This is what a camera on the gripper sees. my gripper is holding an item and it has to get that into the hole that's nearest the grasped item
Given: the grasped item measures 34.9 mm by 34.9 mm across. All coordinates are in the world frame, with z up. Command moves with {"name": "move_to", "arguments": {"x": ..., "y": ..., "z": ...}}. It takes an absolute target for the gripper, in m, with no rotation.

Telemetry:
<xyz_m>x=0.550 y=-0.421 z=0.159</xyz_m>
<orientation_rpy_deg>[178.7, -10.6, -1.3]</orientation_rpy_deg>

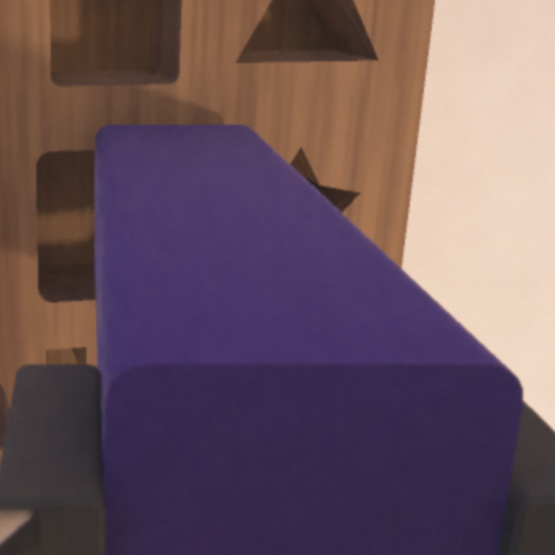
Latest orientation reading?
[178.7, -10.6, -1.3]
